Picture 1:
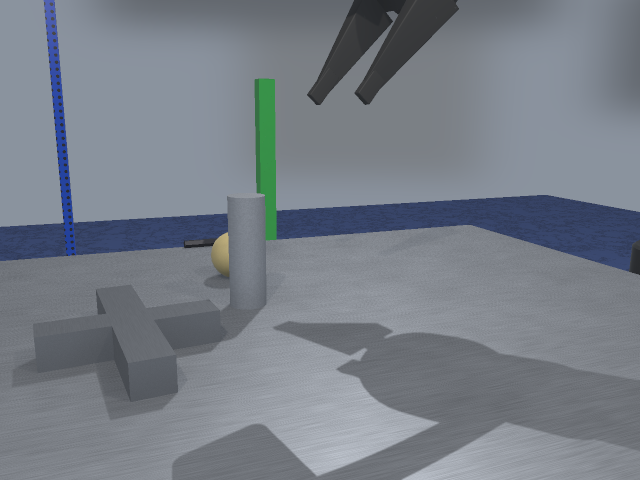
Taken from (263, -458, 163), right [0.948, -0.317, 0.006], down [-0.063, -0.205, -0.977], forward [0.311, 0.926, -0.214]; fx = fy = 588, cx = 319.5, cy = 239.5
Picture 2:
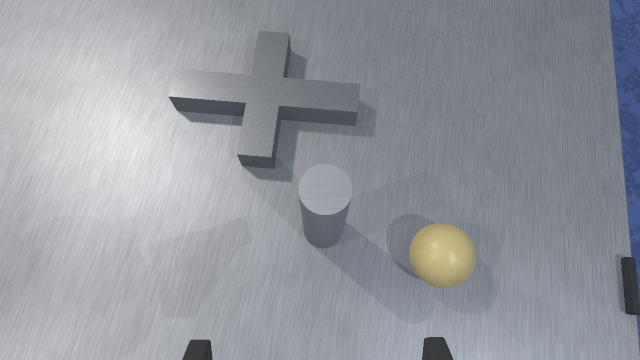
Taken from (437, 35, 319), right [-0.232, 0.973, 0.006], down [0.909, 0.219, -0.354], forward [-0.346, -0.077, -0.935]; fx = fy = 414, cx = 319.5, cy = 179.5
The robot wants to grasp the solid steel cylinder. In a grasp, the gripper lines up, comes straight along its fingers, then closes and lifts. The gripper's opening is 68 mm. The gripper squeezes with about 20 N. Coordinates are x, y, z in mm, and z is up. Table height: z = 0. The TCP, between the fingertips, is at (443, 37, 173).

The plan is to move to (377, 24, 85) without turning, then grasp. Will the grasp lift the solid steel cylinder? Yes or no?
No

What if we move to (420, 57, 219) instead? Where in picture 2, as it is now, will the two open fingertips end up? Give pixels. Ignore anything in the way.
(282, 283) and (569, 281)

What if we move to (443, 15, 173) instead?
(149, 340) and (356, 338)
